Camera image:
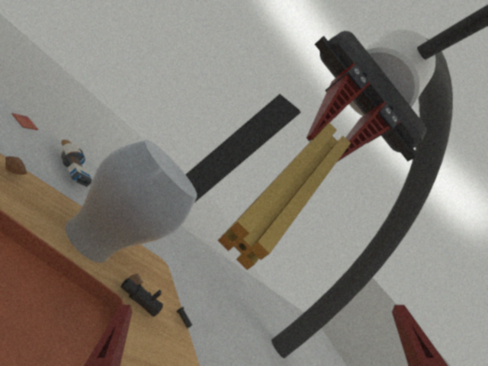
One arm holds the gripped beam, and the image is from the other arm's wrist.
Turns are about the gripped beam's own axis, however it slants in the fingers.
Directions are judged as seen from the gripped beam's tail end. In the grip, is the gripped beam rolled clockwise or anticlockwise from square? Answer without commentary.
clockwise
